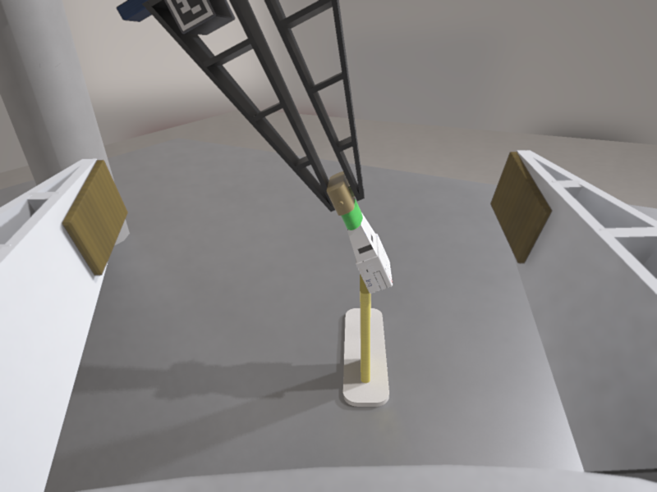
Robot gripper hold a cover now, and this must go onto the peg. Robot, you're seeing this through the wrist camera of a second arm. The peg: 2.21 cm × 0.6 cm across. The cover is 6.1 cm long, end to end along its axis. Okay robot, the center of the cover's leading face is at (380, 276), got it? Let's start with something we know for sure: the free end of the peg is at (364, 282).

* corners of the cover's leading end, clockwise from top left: (368, 268), (389, 261), (392, 286), (369, 294)
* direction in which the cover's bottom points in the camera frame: [0.41, 0.83, 0.37]
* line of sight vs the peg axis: 57°
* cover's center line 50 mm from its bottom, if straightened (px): (381, 194)
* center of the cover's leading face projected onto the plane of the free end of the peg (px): (380, 282)
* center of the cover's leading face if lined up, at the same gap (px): (364, 277)
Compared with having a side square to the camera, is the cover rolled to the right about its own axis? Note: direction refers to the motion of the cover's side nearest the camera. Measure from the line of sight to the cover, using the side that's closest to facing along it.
no
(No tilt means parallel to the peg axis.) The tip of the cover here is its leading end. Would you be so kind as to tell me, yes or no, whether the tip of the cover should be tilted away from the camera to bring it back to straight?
Yes
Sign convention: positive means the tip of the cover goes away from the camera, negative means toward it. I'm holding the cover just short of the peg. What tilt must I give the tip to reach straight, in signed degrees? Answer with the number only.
2
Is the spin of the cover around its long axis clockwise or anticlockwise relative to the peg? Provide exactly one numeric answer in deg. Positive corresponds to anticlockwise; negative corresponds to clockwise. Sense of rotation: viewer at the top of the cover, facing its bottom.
0
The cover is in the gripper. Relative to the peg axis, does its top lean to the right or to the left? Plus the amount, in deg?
left, 22°
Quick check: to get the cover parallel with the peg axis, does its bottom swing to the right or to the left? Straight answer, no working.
left
